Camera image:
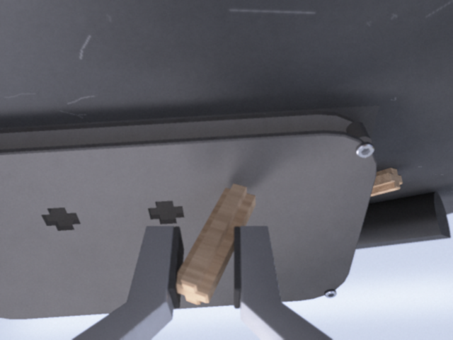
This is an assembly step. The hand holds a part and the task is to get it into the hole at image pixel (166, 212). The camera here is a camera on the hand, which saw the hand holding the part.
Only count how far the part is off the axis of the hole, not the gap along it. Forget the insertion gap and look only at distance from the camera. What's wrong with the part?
Too close to the camera.
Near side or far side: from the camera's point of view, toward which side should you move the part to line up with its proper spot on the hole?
Far side
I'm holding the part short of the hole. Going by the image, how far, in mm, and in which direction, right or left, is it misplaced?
21.3 mm, right
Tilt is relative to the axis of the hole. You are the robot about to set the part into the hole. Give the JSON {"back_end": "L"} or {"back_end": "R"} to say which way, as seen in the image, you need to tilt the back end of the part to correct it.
{"back_end": "R"}
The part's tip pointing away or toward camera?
toward
